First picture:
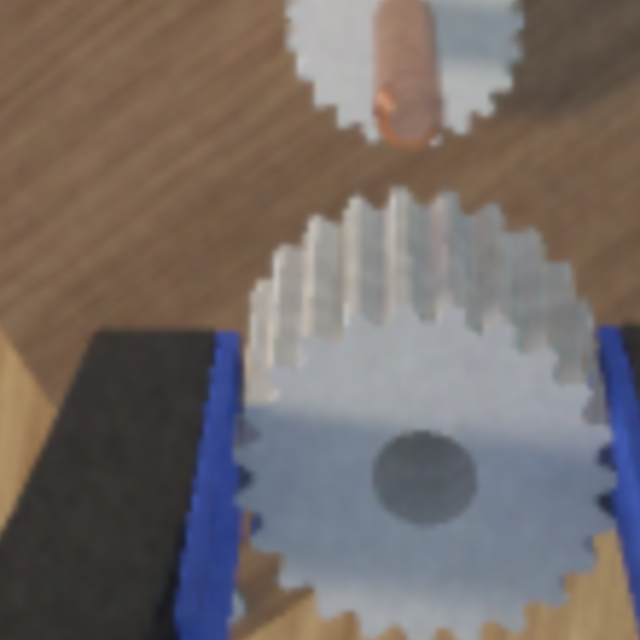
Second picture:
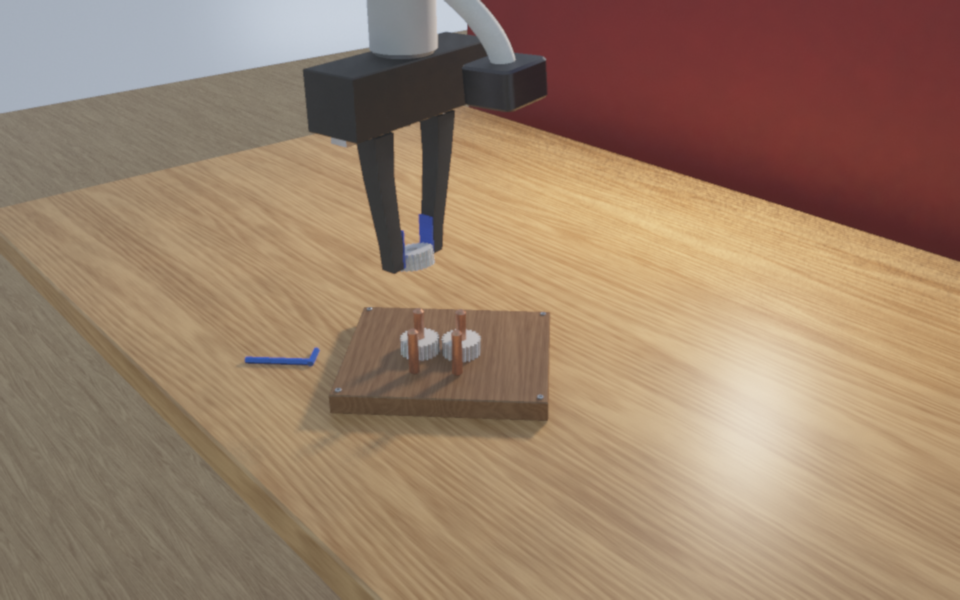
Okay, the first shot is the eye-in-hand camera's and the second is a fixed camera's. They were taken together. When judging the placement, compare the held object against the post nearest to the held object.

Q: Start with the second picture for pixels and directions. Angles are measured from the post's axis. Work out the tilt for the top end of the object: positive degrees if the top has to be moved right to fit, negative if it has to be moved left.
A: +7°
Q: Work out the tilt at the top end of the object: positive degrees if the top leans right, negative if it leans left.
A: -7°
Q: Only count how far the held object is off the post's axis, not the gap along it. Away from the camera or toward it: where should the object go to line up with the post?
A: Toward it
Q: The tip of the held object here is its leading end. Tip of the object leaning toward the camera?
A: Yes
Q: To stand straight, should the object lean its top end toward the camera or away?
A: toward
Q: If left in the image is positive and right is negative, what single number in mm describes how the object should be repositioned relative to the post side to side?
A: -1 mm
